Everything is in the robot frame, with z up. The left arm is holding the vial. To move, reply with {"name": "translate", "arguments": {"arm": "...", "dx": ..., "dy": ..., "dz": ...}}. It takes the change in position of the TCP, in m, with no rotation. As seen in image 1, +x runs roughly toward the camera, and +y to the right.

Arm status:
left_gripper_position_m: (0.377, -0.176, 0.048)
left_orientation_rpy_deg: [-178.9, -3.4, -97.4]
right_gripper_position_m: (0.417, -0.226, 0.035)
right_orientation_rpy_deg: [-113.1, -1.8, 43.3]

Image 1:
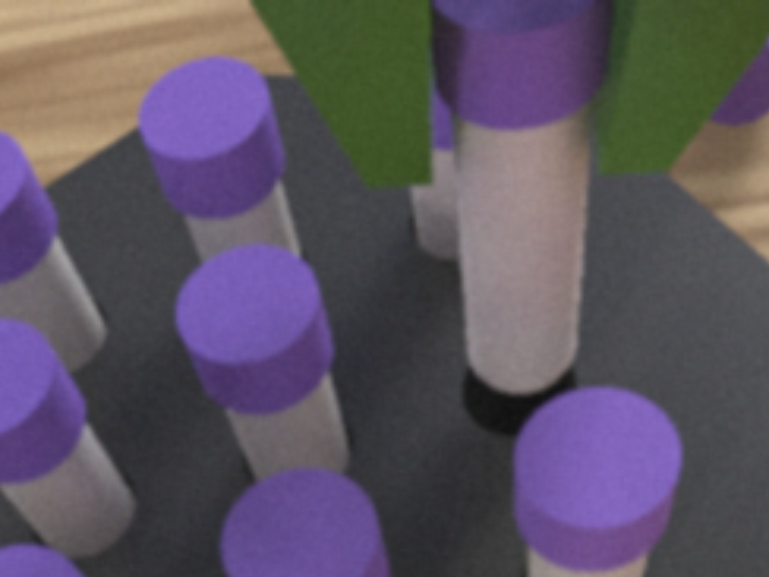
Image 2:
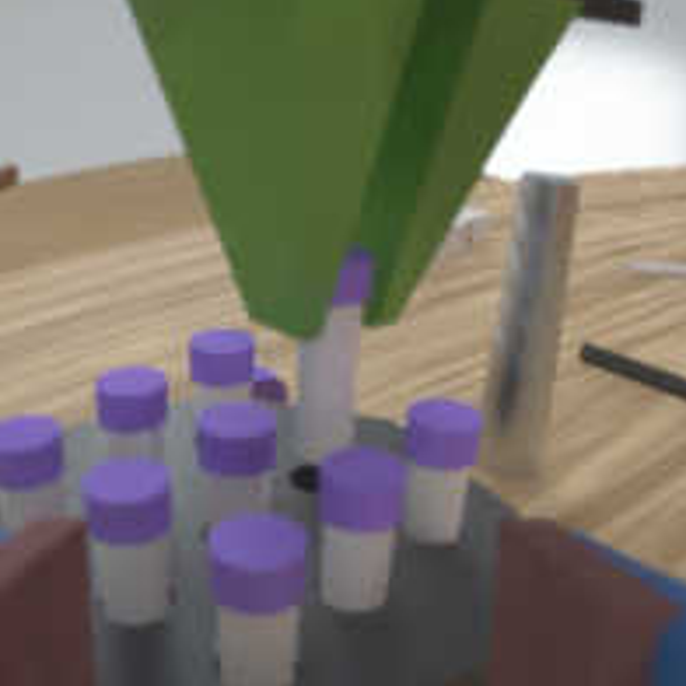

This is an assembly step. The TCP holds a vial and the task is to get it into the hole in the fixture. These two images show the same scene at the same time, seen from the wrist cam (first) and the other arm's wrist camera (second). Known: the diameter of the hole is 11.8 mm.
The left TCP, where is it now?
(0.377, -0.176, 0.048)

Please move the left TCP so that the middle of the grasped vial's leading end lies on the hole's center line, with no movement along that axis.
{"name": "translate", "arguments": {"arm": "left", "dx": 0.000, "dy": 0.000, "dz": 0.000}}
